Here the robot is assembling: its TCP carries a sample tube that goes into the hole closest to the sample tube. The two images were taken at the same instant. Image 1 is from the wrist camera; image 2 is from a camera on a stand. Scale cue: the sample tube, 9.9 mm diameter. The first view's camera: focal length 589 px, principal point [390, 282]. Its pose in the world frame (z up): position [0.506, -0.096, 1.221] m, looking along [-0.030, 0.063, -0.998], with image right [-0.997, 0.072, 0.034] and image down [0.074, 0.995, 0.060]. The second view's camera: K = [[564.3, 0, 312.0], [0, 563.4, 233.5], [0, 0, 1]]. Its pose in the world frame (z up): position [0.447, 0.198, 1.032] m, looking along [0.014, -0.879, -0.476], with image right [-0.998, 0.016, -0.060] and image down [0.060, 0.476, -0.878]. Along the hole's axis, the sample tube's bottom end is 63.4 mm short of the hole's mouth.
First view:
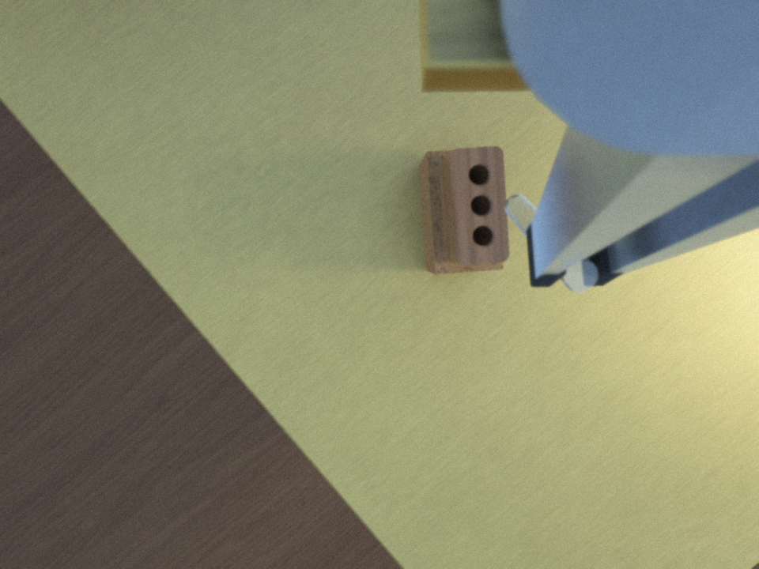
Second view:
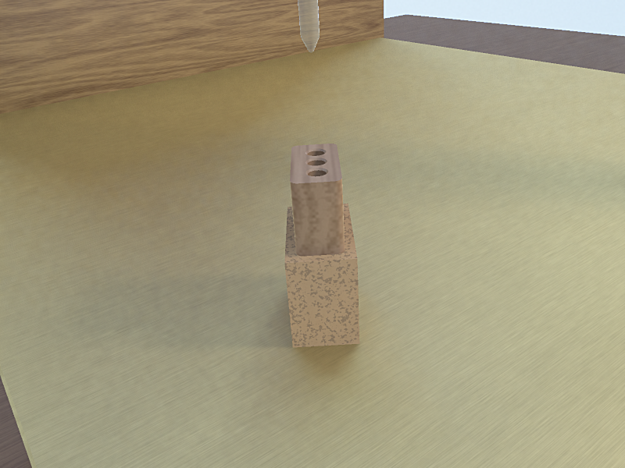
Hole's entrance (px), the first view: [481, 205]
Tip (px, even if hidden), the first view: [511, 200]
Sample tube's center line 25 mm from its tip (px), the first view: [527, 217]
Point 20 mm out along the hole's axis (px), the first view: [488, 202]
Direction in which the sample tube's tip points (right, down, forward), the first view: [-0.05, -0.39, 0.92]
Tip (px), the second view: [311, 51]
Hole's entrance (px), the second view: [316, 161]
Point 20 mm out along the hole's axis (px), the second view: [314, 128]
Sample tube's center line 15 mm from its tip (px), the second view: [309, 24]
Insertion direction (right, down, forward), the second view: [0.06, 0.88, 0.48]
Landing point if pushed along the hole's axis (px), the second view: [317, 163]
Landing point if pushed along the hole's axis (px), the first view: [482, 210]
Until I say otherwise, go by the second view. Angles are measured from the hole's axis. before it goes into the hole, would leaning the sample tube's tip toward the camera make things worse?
no
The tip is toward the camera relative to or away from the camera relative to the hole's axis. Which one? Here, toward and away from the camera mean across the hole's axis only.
Toward
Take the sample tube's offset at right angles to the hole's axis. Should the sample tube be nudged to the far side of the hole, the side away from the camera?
Yes
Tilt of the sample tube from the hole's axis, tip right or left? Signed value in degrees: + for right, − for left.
0
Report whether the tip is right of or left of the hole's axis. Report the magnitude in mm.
Right, 0.8 mm
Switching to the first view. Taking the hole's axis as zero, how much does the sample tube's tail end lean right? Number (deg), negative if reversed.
1
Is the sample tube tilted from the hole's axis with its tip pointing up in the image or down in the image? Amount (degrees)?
Up, 19 deg
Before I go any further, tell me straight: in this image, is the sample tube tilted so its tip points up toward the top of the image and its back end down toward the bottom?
Yes
